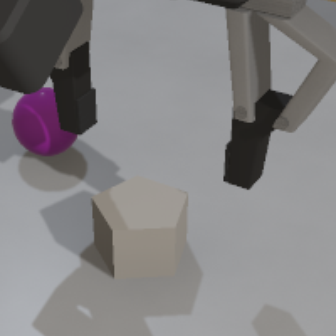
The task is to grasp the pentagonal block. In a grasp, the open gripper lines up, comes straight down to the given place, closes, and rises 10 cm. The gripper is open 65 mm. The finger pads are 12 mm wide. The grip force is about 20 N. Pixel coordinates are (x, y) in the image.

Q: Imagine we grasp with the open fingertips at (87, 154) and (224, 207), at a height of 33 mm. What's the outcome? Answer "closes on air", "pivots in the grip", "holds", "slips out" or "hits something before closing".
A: closes on air
